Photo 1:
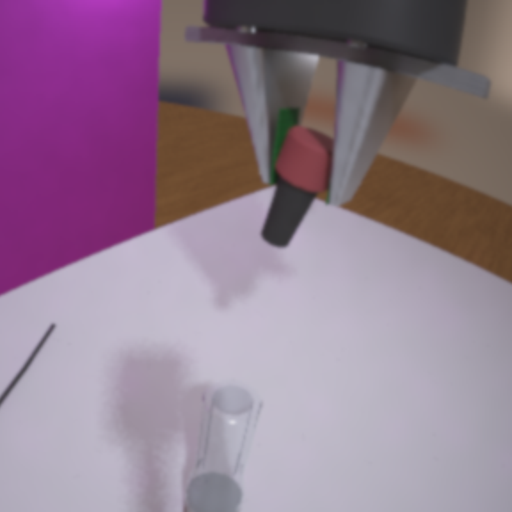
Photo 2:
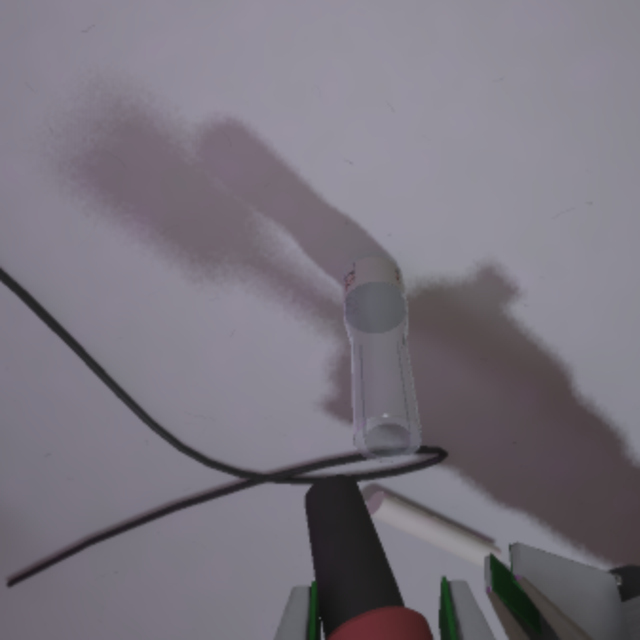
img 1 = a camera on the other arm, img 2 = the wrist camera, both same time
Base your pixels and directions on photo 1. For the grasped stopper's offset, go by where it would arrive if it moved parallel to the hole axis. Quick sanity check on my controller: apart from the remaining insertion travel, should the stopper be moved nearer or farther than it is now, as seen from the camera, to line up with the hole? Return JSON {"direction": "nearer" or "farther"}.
{"direction": "nearer"}
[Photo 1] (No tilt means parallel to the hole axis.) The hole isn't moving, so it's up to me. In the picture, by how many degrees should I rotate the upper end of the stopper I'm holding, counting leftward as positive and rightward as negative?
12°
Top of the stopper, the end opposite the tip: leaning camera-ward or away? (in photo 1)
Camera-ward
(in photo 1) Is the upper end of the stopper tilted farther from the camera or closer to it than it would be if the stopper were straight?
closer
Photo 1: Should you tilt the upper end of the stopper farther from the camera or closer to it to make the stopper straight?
farther
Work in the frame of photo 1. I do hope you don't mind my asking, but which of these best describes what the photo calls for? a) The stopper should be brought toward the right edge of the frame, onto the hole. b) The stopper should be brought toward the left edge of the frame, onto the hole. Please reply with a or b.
b
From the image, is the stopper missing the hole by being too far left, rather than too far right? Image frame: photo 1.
No
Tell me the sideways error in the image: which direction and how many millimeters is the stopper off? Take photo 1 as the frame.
Right, 5 mm
